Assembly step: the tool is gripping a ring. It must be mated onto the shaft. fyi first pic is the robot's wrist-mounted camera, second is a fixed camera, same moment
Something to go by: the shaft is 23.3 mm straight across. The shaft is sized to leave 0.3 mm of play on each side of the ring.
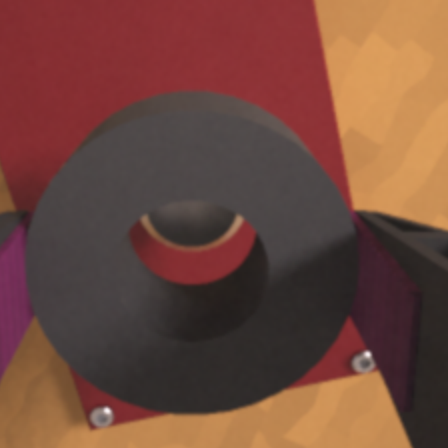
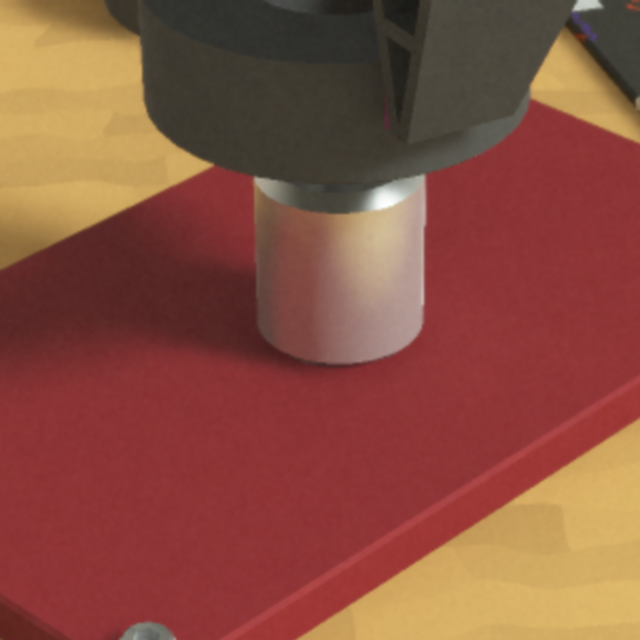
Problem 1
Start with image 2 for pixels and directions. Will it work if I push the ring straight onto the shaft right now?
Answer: Yes. It's lined up and straight, so push it straight on.
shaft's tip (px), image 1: (192, 204)
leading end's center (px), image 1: (192, 226)
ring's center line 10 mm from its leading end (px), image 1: (192, 252)
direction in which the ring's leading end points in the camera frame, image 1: [0.00, -0.21, 0.98]
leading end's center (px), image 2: (336, 92)
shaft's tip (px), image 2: (339, 158)
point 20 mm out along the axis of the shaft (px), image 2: (338, 22)
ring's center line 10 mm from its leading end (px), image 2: (336, 23)
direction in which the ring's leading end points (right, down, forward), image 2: [0.01, 0.81, 0.58]
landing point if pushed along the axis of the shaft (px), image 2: (337, 158)
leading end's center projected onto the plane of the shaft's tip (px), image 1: (192, 205)
